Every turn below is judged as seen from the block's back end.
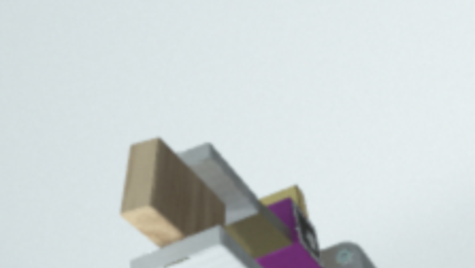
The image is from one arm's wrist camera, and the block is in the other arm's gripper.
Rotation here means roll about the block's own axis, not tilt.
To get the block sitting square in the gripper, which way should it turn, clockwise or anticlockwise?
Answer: clockwise
